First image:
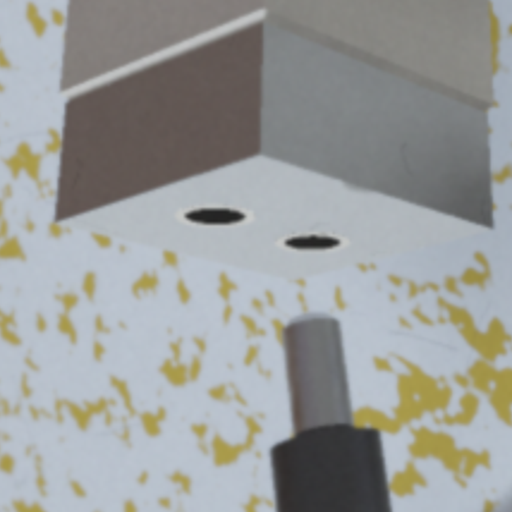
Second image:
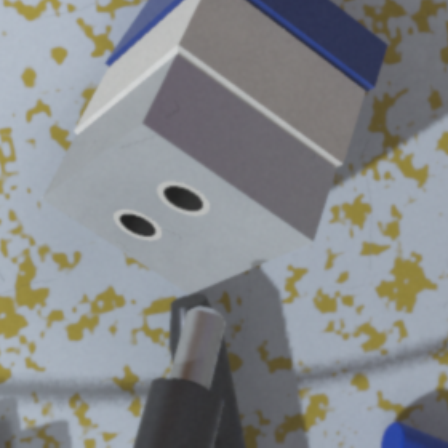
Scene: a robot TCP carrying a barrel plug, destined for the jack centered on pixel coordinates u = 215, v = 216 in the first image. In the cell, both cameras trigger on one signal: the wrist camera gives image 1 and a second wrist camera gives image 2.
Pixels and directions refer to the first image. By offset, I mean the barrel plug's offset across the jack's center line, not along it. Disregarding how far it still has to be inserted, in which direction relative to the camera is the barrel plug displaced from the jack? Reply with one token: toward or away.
toward
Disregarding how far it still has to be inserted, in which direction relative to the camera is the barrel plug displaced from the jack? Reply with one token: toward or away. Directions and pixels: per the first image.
toward
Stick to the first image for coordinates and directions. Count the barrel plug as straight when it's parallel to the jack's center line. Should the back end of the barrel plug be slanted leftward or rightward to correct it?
It should be slanted leftward.
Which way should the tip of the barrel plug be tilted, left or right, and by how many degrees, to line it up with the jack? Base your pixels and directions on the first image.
Right, 7.6 degrees
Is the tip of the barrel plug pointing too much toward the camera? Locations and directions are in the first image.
No
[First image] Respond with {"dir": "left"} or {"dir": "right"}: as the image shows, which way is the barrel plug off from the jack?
{"dir": "right"}
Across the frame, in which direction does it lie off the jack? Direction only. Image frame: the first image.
right
